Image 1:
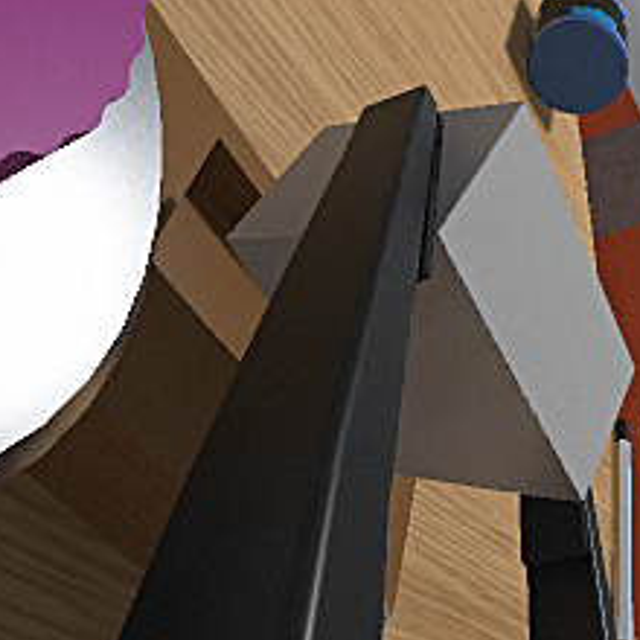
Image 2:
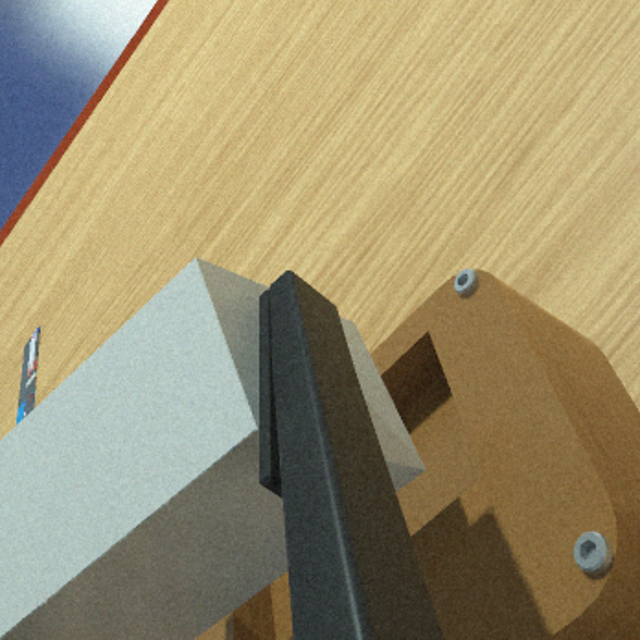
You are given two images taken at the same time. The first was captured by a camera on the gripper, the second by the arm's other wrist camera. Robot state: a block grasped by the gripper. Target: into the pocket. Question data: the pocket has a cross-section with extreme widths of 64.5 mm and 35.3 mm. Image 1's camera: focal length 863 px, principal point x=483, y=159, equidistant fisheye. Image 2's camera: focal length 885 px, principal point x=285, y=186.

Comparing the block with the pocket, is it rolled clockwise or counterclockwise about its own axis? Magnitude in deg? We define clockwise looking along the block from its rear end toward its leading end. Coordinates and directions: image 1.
2 degrees clockwise
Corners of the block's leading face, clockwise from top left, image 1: x=323, y=126, x=455, y=359, x=391, y=473, x=224, y=238

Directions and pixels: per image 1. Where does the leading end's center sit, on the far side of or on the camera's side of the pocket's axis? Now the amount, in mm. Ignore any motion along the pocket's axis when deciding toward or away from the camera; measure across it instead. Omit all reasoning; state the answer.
3.0 mm to the camera's side

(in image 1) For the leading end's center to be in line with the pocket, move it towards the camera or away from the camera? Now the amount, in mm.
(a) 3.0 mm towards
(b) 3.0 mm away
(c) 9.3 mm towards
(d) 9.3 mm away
b
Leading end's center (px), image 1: x=357, y=309

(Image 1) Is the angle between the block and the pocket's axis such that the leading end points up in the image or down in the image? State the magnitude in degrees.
15 degrees up
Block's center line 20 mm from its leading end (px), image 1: x=449, y=313
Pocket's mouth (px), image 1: x=287, y=318
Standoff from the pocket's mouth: 16.8 mm
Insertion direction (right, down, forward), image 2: [0.77, 0.49, 0.40]
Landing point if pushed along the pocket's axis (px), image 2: x=338, y=518
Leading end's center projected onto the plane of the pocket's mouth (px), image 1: x=283, y=332
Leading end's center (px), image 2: x=267, y=486
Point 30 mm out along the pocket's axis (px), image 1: x=423, y=274
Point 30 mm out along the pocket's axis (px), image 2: x=206, y=442

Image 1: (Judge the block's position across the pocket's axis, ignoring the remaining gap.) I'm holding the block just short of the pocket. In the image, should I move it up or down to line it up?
up

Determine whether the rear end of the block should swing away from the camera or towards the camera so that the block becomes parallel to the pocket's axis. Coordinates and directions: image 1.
Away

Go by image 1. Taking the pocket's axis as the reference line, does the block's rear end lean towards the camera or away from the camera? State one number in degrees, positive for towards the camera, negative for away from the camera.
13
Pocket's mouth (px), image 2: x=335, y=502

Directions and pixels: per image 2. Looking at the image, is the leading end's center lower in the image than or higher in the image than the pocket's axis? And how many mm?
2.4 mm lower

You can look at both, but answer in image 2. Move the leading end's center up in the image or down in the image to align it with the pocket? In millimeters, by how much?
2.4 mm up
